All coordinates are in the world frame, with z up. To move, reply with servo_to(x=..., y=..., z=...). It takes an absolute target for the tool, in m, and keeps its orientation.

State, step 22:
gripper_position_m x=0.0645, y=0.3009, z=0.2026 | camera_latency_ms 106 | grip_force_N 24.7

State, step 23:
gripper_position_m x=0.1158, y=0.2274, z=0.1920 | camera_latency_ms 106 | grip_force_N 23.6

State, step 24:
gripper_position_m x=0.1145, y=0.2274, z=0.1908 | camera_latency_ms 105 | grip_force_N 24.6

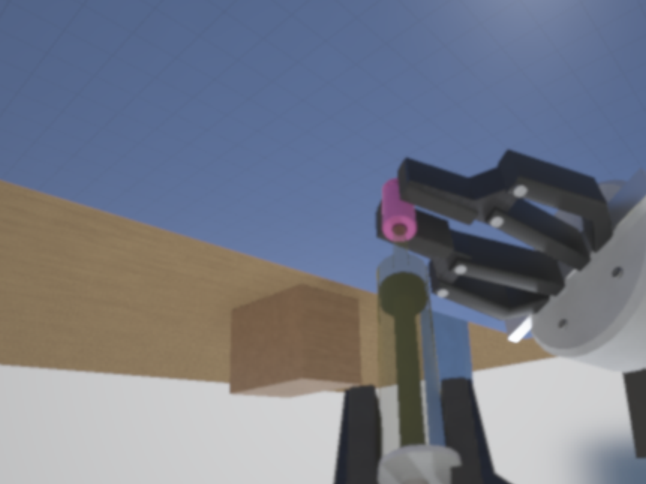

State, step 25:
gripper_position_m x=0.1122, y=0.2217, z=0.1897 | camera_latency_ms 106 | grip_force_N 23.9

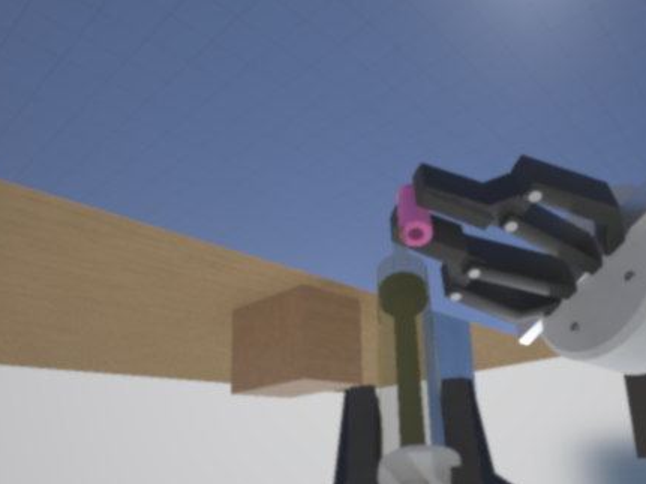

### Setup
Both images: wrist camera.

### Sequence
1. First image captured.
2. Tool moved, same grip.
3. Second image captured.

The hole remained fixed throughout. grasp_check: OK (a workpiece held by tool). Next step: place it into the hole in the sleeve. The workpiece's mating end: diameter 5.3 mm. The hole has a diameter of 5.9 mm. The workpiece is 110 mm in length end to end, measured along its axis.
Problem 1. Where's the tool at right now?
x=0.1122, y=0.2217, z=0.1897
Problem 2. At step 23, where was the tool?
x=0.1158, y=0.2274, z=0.1920
